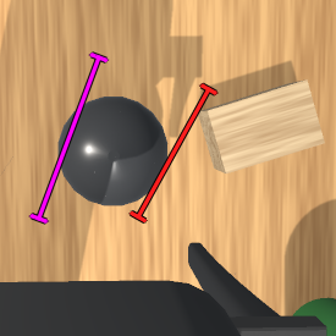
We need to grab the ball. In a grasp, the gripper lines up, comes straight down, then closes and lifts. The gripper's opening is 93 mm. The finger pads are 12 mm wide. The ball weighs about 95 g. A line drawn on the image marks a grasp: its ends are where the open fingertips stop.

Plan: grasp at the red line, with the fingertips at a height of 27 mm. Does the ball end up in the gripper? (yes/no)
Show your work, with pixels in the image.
Open fingertips: (138, 216) and (208, 89)
Way in: clear.
The fingers overlap it by 24 mm from their tips.
They only catch its edge, so the first finger pushes it aside.
Answer: no
